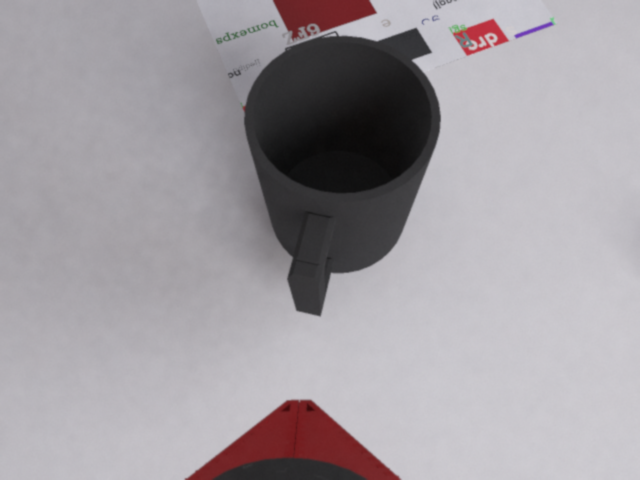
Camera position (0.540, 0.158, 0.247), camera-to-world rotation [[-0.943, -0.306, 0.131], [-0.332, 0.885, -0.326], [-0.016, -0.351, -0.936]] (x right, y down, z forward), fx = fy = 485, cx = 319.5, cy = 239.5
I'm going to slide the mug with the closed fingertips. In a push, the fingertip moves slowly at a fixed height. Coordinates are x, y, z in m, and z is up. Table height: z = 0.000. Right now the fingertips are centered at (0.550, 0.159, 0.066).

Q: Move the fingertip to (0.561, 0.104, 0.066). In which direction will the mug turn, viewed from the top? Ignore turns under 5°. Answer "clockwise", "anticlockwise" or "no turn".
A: no turn

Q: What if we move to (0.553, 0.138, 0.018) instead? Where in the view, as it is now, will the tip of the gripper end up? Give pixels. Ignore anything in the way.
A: (315, 369)

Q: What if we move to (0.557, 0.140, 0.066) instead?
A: (299, 357)

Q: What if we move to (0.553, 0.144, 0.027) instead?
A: (310, 380)

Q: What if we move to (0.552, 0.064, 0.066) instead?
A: (376, 184)

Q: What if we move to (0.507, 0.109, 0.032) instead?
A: (434, 337)

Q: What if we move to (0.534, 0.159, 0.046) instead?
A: (342, 430)

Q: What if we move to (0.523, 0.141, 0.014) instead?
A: (375, 398)

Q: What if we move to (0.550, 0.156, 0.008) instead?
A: (308, 411)
